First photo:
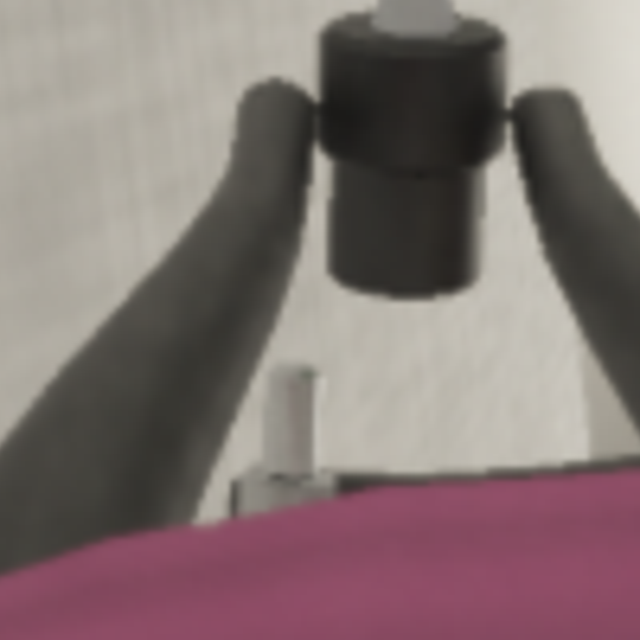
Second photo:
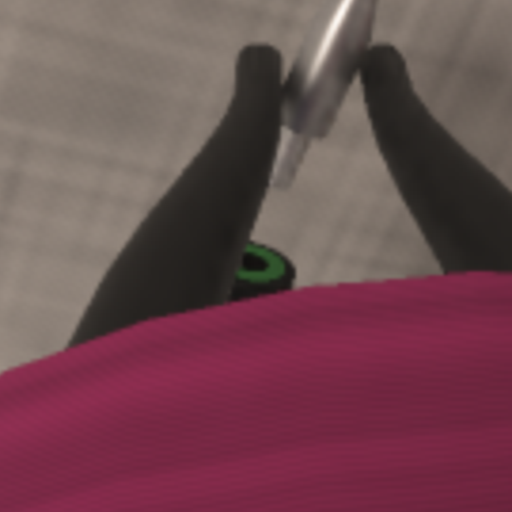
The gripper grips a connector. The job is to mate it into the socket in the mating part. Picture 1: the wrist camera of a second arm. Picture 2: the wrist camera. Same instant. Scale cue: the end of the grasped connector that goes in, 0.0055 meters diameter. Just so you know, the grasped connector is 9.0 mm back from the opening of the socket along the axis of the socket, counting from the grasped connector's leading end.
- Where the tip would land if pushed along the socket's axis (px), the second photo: [261, 234]
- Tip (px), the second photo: [272, 184]
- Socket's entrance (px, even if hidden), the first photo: [403, 276]

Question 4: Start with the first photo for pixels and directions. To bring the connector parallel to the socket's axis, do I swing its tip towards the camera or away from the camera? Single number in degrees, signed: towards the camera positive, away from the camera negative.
11

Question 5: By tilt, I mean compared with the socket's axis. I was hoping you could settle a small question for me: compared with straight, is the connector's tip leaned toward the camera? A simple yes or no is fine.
No
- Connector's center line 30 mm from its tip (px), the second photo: [349, 11]

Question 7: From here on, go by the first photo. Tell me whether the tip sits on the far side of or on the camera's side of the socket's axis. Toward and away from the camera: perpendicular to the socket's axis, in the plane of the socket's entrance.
Camera's side
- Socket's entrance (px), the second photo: [248, 261]

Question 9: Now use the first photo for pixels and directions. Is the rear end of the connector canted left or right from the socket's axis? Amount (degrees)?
Left, 1°
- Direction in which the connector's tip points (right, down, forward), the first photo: [0.05, -0.99, 0.09]
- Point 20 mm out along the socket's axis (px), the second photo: [274, 141]
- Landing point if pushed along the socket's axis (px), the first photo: [297, 277]
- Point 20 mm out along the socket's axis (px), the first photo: [394, 468]
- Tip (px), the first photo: [294, 365]
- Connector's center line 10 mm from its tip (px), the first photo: [289, 467]

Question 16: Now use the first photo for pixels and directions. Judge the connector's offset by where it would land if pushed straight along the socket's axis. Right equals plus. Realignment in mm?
9.9 mm

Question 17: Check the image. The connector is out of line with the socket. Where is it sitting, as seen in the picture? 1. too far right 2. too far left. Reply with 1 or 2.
2

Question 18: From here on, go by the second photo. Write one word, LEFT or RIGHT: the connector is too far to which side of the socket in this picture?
RIGHT

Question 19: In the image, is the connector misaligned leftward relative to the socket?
No

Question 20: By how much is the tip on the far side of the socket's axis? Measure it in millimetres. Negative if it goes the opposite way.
10.0
